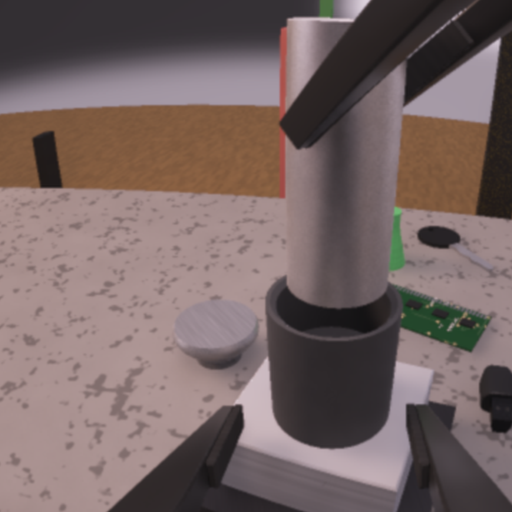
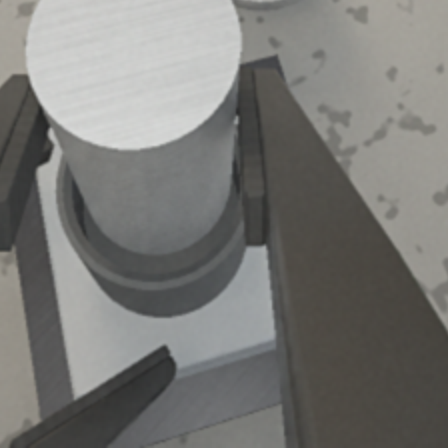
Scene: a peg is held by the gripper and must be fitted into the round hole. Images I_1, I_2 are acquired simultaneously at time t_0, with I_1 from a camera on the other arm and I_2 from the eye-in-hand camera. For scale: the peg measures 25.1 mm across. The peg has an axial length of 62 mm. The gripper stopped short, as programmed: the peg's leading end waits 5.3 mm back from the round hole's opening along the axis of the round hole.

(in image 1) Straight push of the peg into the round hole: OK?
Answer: Yes. It's lined up and straight, so slide it straight in.
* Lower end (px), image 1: (337, 280)
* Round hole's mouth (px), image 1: (334, 298)
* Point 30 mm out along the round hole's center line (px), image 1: (338, 186)
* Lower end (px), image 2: (157, 176)
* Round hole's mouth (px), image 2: (155, 181)
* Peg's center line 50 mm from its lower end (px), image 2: (140, 75)
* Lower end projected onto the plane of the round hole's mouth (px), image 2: (158, 183)
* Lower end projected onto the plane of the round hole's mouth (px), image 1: (336, 298)
